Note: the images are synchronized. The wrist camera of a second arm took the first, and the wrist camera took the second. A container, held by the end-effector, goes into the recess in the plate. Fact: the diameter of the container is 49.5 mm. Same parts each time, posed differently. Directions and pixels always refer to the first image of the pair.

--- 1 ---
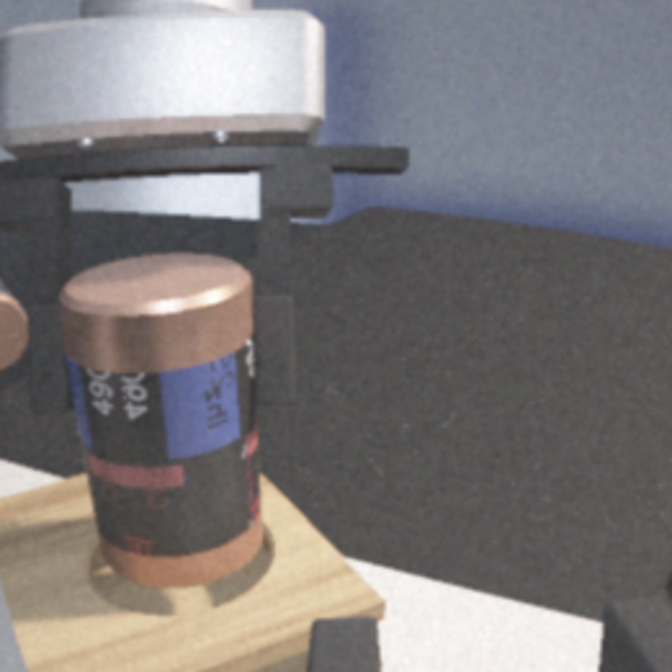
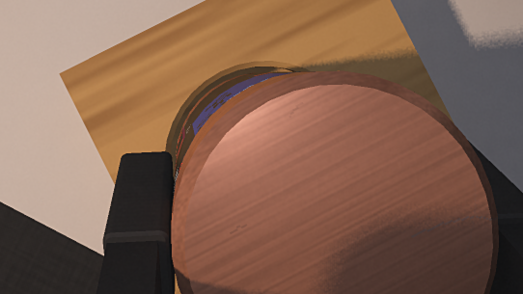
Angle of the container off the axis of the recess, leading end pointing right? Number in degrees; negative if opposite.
0

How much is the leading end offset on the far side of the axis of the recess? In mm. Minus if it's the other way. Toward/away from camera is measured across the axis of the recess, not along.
-2

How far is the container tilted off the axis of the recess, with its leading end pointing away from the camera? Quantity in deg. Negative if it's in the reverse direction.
0
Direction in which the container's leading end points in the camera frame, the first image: [-0.02, 0.85, 0.52]

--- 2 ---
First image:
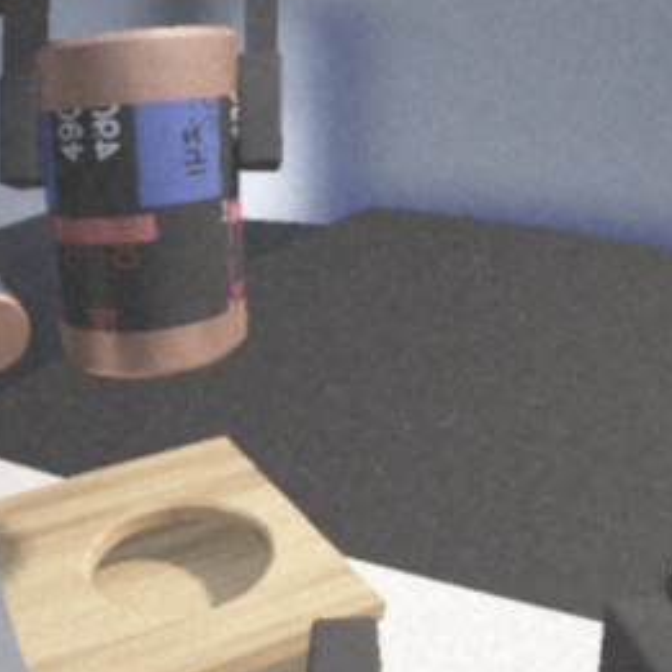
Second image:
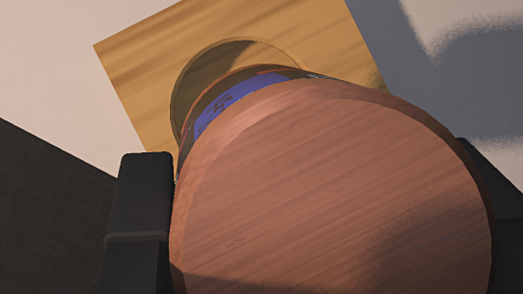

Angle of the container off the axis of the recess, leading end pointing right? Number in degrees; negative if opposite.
0

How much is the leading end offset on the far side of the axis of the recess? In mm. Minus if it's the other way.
3

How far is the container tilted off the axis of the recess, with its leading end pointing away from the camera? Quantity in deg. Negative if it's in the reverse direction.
0
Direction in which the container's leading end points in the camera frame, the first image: [-0.02, 0.85, 0.52]

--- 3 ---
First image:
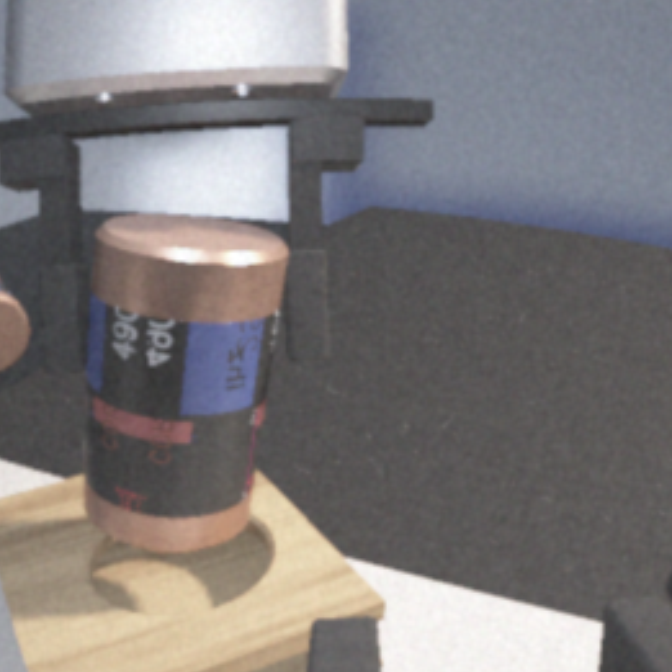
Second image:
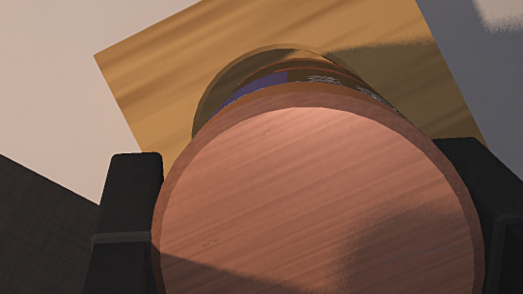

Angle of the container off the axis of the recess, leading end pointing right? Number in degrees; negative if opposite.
-10

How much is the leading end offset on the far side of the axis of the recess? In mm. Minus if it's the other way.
-1

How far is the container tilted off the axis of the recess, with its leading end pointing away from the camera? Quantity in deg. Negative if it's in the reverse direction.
0
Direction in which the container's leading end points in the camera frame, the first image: [-0.18, 0.87, 0.47]

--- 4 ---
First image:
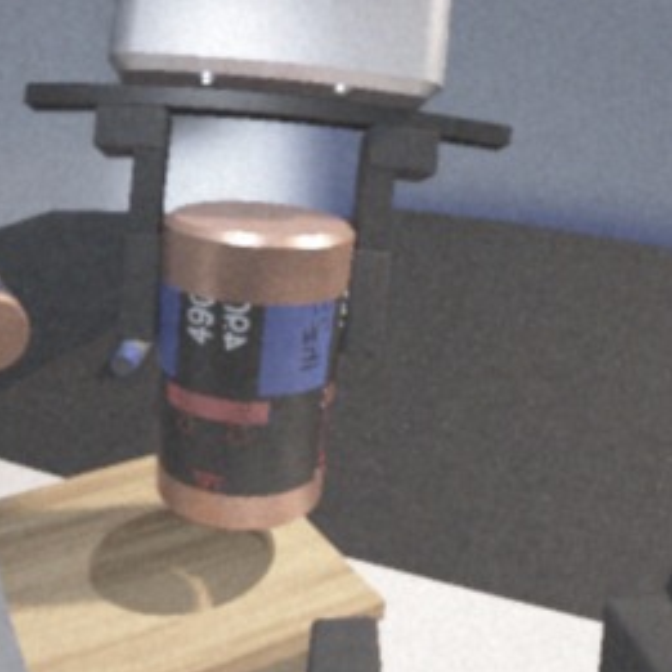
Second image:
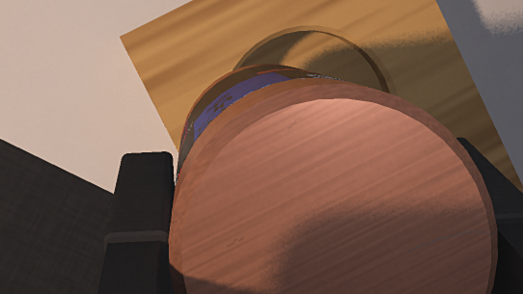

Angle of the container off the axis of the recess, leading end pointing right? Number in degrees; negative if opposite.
-7

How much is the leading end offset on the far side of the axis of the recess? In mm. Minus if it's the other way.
3
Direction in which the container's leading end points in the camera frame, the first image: [-0.14, 0.86, 0.50]

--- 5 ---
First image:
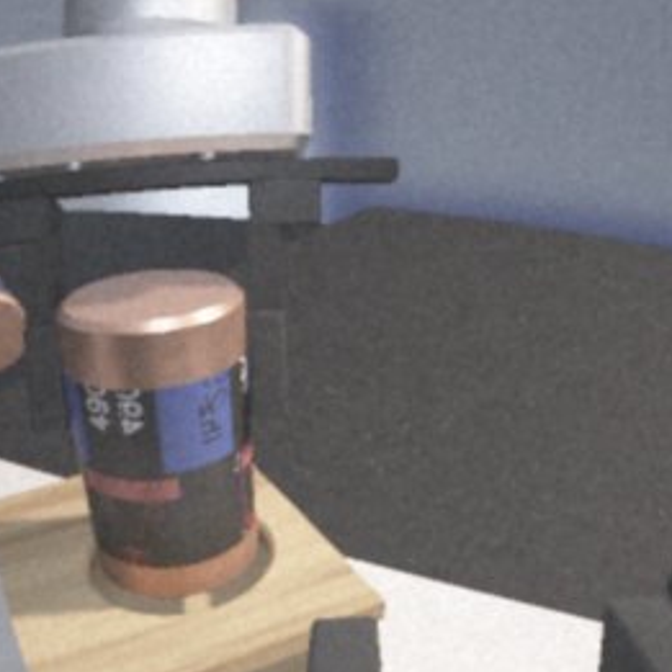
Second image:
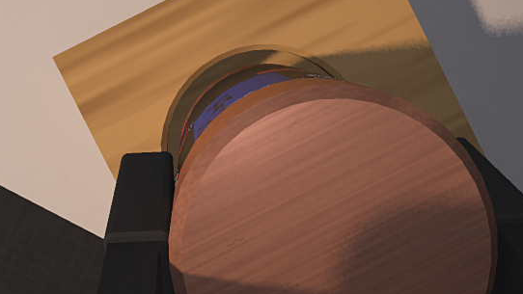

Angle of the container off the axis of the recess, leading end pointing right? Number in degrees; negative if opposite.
0

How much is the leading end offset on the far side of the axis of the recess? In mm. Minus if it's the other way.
0

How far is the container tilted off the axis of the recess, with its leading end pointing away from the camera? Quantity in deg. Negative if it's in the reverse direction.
0
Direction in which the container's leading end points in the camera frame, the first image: [-0.02, 0.85, 0.52]
